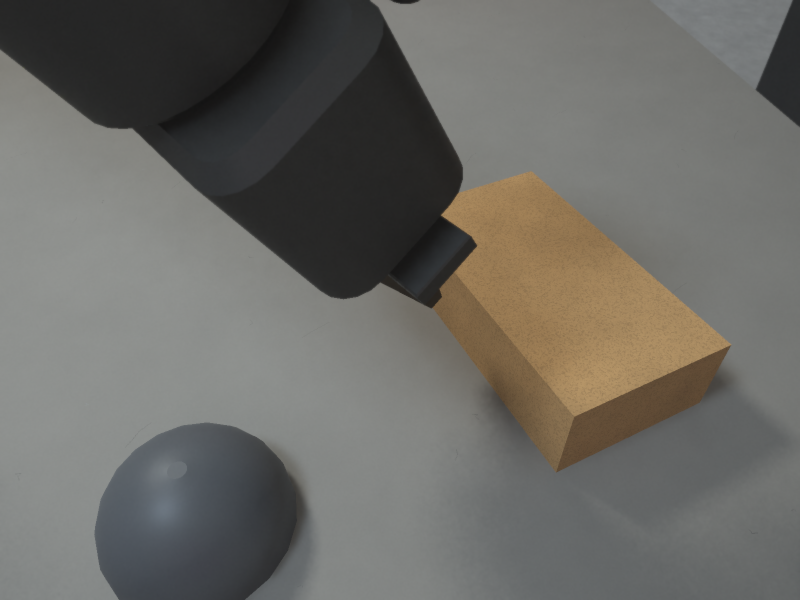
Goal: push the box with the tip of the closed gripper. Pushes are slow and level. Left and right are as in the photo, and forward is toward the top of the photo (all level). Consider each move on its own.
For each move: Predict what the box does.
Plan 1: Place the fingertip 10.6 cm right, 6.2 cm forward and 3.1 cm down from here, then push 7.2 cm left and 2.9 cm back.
It slides, and turns counterclockwise by about 40° (seen from above).
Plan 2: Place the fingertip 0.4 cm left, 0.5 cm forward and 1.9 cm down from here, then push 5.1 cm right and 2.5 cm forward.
It slides, and turns clockwise by about 15° (seen from above).
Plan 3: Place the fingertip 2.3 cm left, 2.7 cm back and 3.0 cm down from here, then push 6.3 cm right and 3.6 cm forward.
It slides along with almost no turn.
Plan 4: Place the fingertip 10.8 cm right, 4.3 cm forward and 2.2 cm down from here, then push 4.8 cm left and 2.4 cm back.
It slides along with almost no turn.
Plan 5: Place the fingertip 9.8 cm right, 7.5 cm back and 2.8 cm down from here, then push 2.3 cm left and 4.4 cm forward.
It slides along with almost no turn.
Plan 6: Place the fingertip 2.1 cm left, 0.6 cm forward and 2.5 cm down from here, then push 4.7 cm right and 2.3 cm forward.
It slides, and turns clockwise by about 10° (seen from above).
